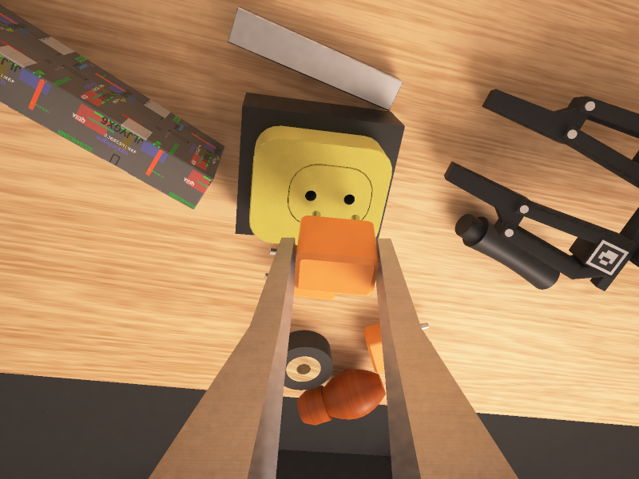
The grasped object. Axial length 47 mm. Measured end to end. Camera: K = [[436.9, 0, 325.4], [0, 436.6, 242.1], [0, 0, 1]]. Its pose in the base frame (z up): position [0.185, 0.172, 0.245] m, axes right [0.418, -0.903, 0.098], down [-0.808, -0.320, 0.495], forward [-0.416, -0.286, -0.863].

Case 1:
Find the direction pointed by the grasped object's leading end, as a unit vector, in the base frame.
[0.14, -0.07, -0.99]

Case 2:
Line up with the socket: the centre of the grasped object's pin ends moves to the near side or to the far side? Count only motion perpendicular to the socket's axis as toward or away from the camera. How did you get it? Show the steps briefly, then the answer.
Leading end at [336, 215], socket at [330, 197]
Gap along the axis ≈ 5.1 mm
Pushed straight in, it lands at [334, 211]
Its miss has a component of 14.4 px to the far side
Scale that way ≈ 1.85 px/mm
Offset = 14.4 / 1.85 = 7.8 mm
Answer: near side

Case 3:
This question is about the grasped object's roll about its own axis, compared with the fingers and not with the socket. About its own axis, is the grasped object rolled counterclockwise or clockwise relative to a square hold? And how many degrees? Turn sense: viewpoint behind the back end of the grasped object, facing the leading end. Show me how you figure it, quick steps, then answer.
Across its leading end, its midline runs from [312, 213] to [359, 218]
Square in the fingers, that would run from [312, 215] to [360, 216]
So it's rolled about 6° clockwise
Answer: clockwise, 6 degrees

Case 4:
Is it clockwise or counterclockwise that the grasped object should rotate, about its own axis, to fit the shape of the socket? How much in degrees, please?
clockwise, 3 degrees

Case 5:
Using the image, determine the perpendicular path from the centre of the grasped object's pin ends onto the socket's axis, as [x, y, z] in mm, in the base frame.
[5.8, 5.2, 0.0]

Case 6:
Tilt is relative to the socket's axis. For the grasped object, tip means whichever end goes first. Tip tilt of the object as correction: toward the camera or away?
As correction, the tip should be tilted 4° away from the camera.

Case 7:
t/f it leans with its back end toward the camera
false

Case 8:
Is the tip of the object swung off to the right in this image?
Yes.

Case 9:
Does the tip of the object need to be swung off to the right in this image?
No.

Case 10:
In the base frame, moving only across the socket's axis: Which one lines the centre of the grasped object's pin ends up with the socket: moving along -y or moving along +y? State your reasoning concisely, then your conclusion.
Move right ≈ -0.4 mm, along [0.63, -0.78, 0.00]
Move to the far side ≈ -7.8 mm, along [-0.78, -0.63, 0.00]
y: -0.4 × -0.78 + -7.8 × -0.63 = 5.2 mm
Answer: +y
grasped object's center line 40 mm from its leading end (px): [335, 267]
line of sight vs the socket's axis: 25 degrees
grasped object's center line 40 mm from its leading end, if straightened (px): [347, 259]
